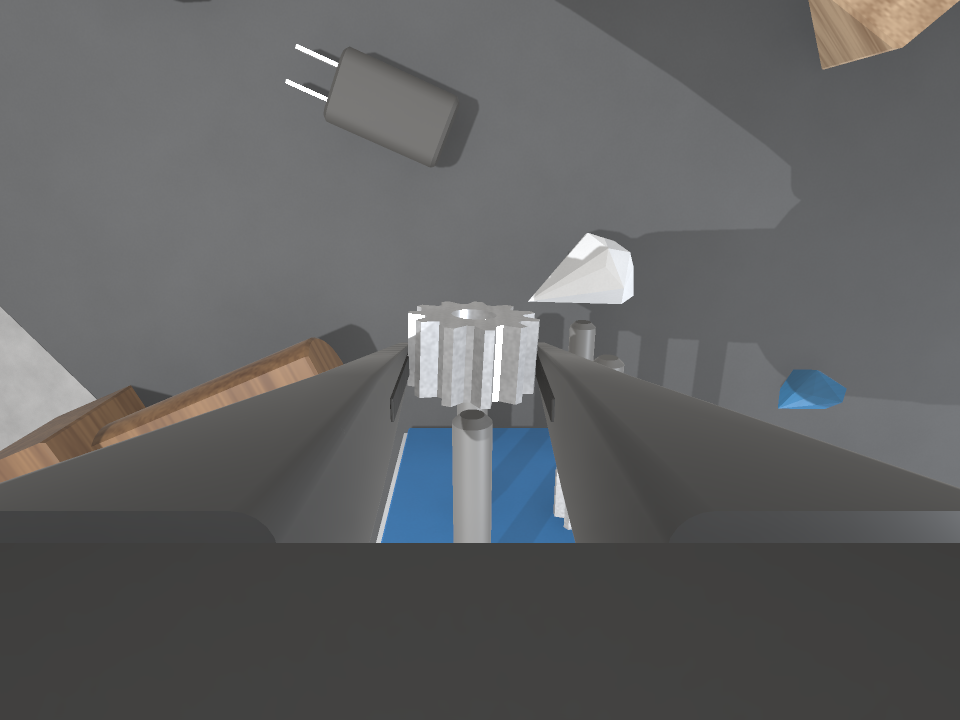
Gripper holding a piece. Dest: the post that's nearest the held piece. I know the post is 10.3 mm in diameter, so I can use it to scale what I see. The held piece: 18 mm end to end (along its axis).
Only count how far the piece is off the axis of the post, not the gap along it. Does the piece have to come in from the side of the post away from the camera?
No

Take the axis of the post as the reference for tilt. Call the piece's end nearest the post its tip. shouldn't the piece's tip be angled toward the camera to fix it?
no

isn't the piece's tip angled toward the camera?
yes

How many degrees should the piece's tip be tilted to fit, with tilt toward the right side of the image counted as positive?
3°

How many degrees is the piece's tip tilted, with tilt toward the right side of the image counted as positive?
-3°

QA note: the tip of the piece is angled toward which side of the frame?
Left
